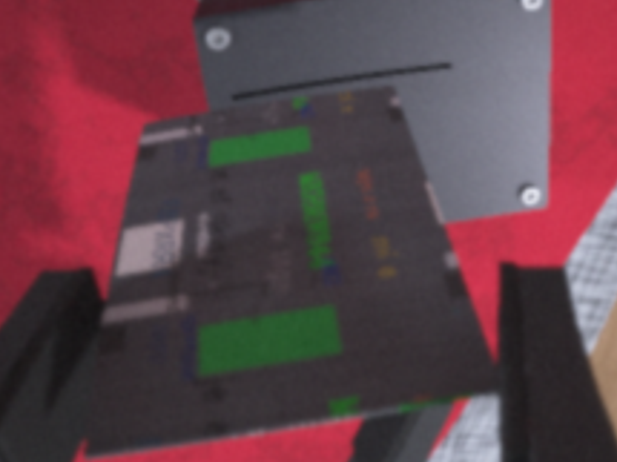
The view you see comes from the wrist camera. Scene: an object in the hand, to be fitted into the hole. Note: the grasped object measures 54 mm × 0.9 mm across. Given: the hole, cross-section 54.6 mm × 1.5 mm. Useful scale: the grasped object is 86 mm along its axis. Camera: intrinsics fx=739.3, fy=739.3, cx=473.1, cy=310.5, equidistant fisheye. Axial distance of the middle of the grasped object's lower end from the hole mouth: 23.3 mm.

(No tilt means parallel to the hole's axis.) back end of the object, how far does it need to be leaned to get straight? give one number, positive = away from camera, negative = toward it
-6°
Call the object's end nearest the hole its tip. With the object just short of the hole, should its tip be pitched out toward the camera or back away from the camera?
Back away from the camera
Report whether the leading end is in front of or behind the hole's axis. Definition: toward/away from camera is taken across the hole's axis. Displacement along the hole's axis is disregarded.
In front
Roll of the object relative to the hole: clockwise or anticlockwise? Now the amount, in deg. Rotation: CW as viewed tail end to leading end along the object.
Clockwise, 1°
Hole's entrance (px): [342, 79]
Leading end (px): [267, 103]
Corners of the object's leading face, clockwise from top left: [149, 121], [386, 85], [387, 89], [150, 125]
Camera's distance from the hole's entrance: 18.3 cm
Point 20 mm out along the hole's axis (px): [351, 108]
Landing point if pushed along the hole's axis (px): [267, 70]
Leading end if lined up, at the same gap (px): [352, 113]
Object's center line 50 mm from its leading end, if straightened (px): [271, 217]
